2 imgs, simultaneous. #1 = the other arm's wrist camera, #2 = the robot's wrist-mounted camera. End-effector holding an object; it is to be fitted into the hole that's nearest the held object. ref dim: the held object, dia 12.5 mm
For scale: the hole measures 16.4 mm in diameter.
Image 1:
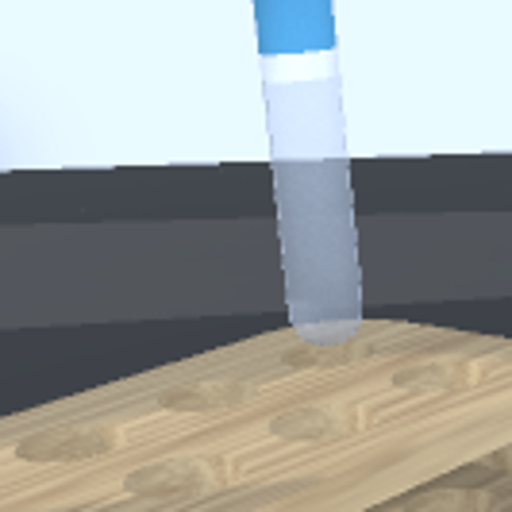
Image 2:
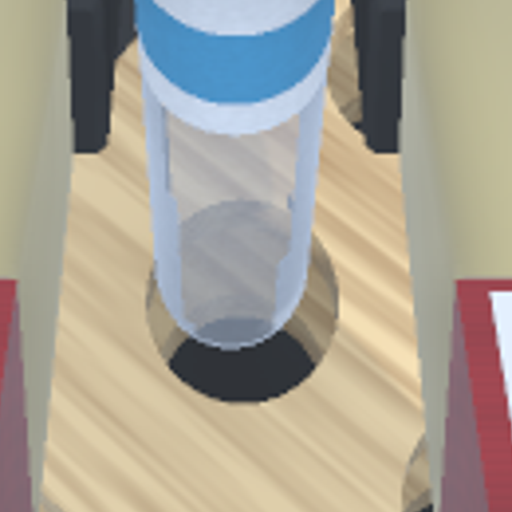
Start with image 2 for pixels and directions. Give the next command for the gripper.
It's lined up and straight, so push it straight in.
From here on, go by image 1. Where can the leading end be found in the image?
(329, 344)
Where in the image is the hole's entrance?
(328, 354)
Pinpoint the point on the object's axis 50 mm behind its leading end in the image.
(297, 44)
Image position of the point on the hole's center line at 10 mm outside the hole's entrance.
(322, 296)
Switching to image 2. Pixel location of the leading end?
(231, 288)
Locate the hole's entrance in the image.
(242, 297)
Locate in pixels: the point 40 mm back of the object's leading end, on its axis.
(233, 73)
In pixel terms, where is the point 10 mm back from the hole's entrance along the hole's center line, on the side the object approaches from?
(243, 251)
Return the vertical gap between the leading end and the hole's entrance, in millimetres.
1.5 mm
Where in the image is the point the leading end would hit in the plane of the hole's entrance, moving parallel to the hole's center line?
(231, 295)
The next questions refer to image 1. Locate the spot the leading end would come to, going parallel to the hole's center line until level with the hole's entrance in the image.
(330, 352)
